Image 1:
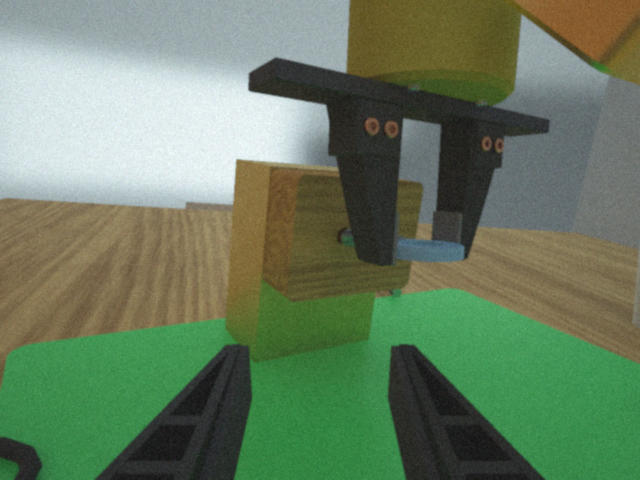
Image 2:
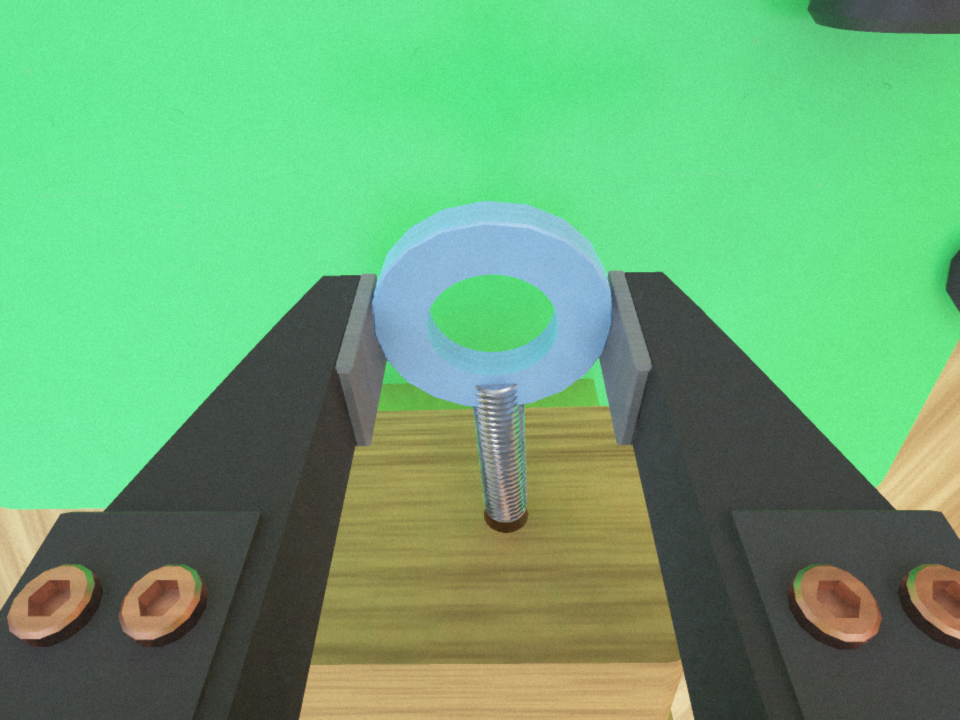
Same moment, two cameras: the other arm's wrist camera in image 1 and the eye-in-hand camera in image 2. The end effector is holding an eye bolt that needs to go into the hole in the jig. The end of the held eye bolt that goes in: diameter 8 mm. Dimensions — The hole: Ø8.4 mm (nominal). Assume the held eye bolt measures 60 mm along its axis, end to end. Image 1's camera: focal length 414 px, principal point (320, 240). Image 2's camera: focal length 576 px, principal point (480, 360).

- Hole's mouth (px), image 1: (344, 236)
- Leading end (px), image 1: (347, 237)
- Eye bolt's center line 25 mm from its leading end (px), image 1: (384, 243)
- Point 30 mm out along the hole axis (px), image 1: (386, 252)
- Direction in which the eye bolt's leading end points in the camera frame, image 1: [-0.57, -0.11, 0.82]
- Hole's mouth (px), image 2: (506, 514)
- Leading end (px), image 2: (505, 504)
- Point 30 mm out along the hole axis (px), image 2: (502, 390)
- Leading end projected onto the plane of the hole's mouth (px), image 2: (506, 514)
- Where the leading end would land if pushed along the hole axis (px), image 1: (343, 236)
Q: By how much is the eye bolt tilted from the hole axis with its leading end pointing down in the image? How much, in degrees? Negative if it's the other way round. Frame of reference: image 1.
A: 8
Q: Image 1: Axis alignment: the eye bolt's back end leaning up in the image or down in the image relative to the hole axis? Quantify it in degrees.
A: 8° up
